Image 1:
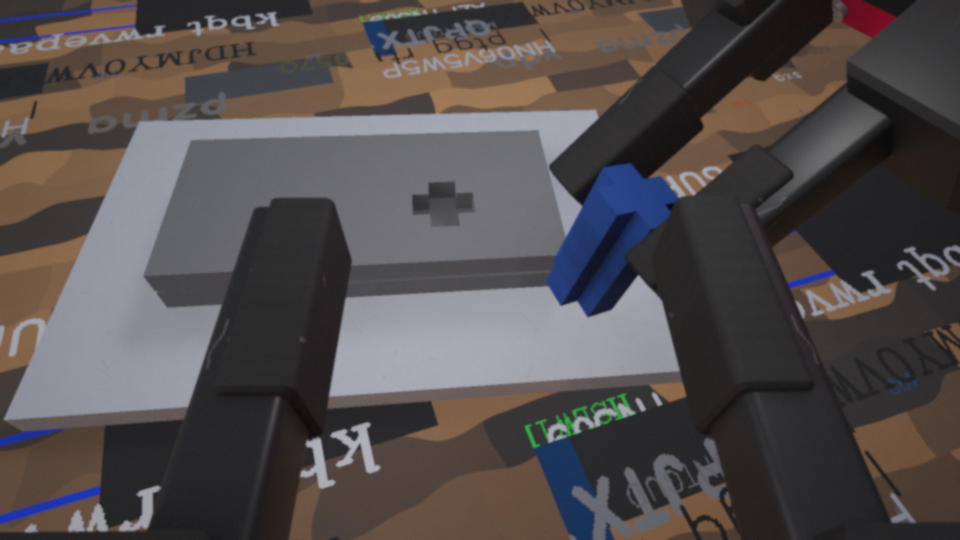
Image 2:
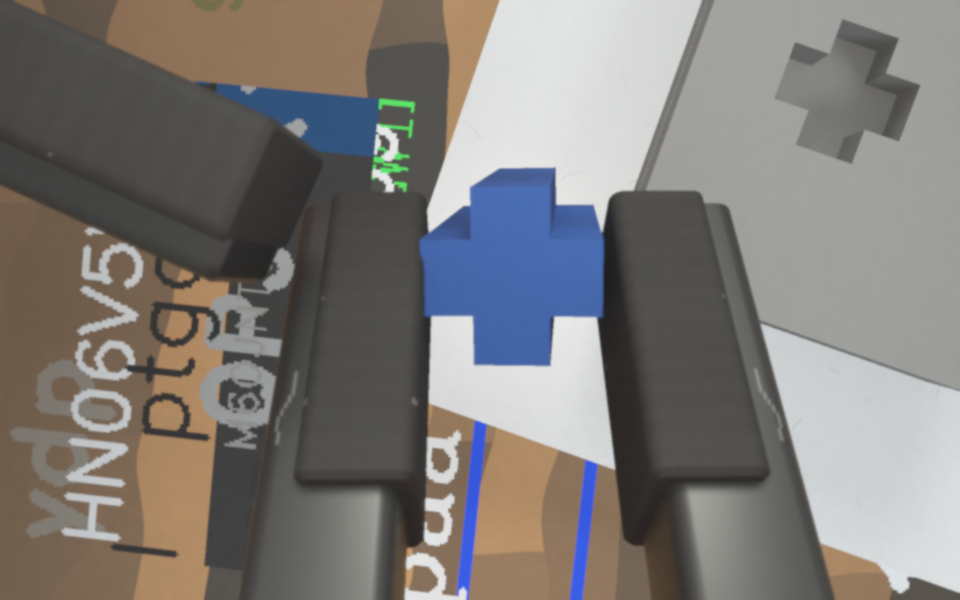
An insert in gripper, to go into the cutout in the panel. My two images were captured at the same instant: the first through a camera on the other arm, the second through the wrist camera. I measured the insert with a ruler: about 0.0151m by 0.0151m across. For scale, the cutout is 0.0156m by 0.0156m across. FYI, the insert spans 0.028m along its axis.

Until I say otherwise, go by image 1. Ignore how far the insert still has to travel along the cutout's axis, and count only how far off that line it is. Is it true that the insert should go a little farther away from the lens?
Yes
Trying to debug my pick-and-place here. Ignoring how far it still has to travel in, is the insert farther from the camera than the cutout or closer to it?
Closer
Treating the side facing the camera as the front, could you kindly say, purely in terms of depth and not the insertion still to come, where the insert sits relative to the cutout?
In front of it
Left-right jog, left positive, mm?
34 mm
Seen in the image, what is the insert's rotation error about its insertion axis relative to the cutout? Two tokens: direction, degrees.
anticlockwise 20
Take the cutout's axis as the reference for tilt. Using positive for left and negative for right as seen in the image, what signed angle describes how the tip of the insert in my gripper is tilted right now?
10°
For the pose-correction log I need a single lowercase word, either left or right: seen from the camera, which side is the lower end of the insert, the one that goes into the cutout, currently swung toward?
left
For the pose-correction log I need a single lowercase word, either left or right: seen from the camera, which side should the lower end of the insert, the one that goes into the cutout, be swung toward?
right
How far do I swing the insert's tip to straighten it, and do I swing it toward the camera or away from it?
2°, away from the camera
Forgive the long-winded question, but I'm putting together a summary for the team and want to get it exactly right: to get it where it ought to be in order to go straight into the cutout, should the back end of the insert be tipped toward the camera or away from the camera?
Toward
